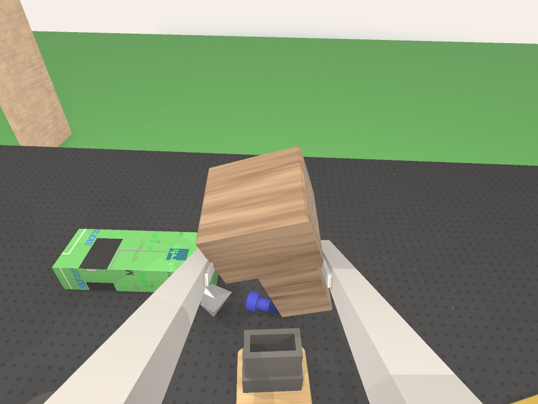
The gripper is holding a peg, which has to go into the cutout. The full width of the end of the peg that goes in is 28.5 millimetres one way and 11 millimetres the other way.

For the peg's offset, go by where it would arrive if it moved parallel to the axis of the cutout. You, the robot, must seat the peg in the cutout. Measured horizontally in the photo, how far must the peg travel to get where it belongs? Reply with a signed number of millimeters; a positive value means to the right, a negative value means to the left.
-18.2 mm
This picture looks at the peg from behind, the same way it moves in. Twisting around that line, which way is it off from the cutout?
Clockwise.
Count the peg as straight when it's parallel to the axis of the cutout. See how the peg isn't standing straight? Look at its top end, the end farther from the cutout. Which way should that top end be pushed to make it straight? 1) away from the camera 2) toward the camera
1
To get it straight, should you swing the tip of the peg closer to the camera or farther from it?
closer
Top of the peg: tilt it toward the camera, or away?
Away
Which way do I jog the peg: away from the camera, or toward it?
toward
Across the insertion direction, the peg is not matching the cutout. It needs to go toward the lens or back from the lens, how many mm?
Toward the lens, 4.8 mm.
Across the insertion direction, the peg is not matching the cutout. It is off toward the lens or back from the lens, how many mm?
Back from the lens, 4.8 mm.
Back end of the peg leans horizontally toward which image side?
Left
